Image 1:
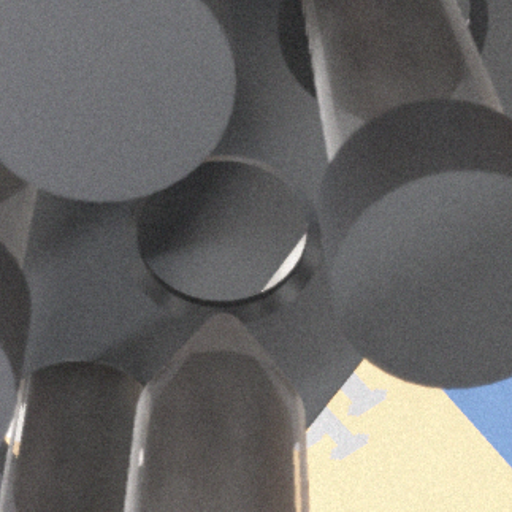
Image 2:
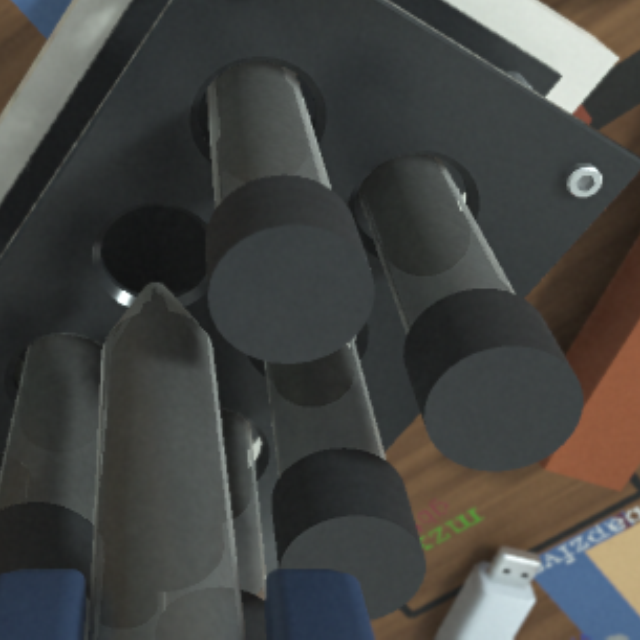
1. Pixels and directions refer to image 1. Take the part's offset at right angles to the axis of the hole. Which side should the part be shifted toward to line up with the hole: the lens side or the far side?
the lens side

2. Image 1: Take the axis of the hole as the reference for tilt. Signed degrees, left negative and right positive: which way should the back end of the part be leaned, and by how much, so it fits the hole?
+2.3°

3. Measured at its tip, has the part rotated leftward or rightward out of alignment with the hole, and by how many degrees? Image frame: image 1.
Rightward, 2.3°

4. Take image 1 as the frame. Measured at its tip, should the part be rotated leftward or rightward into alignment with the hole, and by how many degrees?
Leftward, 2.3°
